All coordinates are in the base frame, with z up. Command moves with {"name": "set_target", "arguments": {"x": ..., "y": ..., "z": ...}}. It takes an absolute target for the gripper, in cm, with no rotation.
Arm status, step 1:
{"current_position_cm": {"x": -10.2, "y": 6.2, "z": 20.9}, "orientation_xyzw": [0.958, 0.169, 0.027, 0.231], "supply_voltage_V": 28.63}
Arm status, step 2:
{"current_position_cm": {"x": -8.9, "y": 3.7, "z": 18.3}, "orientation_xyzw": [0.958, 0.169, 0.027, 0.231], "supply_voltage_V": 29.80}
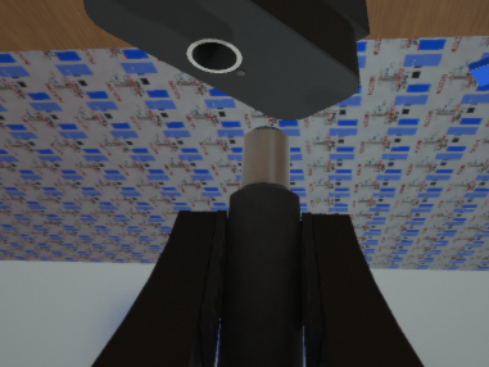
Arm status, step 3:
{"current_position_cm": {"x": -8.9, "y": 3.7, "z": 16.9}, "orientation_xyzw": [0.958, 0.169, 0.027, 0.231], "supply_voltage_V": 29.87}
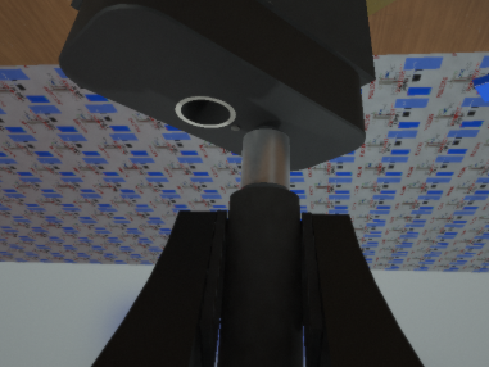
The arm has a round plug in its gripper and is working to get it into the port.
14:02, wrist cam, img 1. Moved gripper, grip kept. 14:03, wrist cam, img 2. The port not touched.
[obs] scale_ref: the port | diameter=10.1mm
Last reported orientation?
[0.958, 0.169, 0.027, 0.231]

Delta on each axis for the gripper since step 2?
{"x": 0.0, "y": 0.0, "z": -1.4}

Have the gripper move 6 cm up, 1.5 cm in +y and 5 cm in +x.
{"name": "set_target", "arguments": {"x": -3.9, "y": 5.2, "z": 22.9}}
